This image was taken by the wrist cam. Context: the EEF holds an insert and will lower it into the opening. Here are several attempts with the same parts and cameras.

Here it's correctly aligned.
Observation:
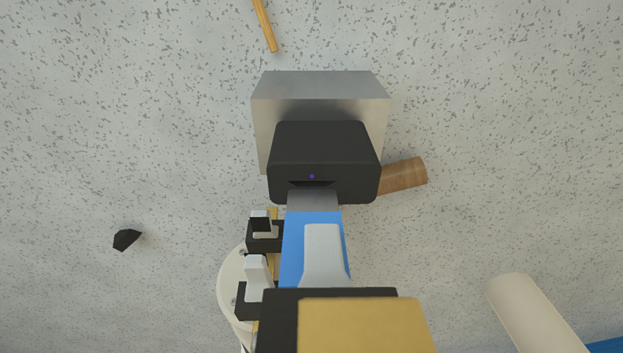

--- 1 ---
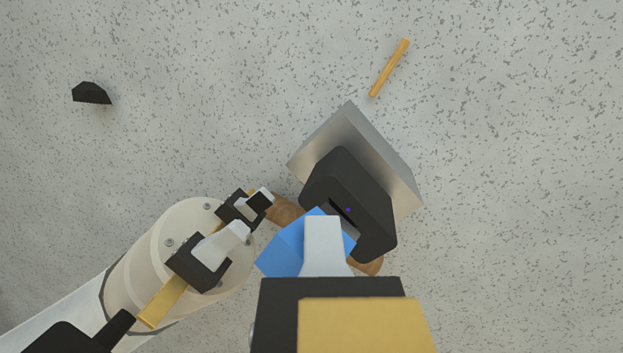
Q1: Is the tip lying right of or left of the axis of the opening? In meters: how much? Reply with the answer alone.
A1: 0.0007 m right
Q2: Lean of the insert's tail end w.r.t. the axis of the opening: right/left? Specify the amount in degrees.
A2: 15° left
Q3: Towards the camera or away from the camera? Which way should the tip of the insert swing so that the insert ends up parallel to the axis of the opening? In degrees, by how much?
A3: 11° towards
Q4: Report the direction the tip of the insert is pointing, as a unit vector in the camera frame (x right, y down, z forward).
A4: [0.42, -0.17, 0.89]
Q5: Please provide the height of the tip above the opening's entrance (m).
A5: 0.0079

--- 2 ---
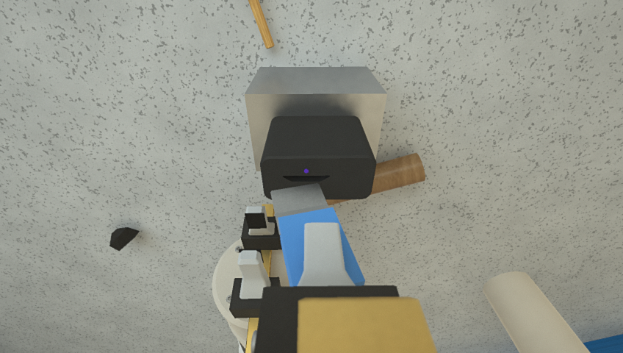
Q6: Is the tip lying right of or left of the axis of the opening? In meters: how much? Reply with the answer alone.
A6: 0.0050 m left
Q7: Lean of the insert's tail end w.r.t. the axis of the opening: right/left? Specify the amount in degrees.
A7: 14° right
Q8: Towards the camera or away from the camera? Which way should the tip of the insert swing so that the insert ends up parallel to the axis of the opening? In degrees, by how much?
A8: 4° away
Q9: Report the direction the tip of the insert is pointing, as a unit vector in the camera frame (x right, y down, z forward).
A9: [-0.25, -0.63, 0.73]
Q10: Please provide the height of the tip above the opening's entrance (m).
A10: 0.0082

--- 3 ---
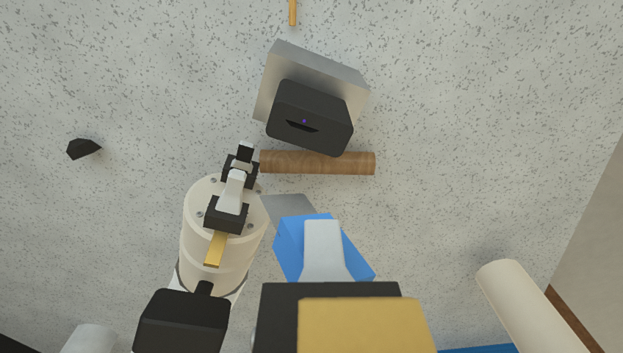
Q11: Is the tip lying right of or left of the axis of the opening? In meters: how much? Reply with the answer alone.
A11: 0.0067 m left
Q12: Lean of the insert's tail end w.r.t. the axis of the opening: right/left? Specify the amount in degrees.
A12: 26° right
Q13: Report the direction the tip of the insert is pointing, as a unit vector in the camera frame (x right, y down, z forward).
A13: [-0.44, -0.55, 0.71]
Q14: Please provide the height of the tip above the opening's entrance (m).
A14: 0.0614

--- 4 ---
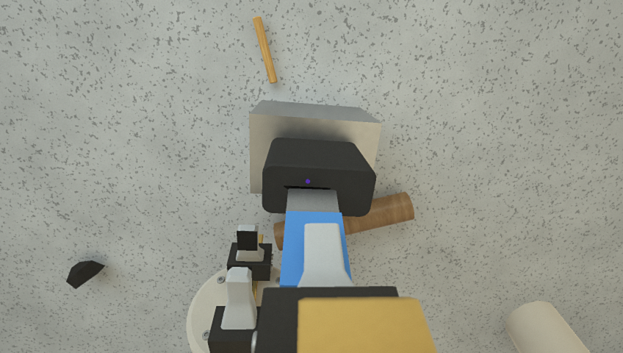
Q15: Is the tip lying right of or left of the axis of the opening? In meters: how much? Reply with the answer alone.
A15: 0.0022 m right
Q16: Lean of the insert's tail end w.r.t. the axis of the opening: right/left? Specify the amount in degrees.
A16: 3° left
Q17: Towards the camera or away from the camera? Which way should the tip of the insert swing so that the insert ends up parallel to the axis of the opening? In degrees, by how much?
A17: 12° away
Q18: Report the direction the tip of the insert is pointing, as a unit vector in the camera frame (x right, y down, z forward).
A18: [-0.01, -0.59, 0.81]
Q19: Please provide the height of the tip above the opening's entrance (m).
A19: 0.0037
